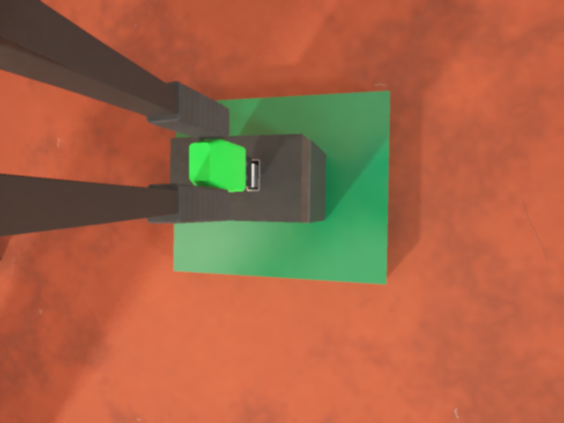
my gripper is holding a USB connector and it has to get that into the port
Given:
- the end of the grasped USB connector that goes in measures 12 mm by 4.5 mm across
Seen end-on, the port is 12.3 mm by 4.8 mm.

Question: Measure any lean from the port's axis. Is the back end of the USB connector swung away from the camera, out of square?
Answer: Yes
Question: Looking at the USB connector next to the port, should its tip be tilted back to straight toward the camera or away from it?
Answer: Its tip should be tilted back away from the camera.
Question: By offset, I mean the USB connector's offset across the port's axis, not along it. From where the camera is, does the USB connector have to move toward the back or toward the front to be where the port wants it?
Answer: front
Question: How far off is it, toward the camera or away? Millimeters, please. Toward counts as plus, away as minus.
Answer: -1.6 mm
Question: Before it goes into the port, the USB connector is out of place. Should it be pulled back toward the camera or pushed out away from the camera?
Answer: Pulled back
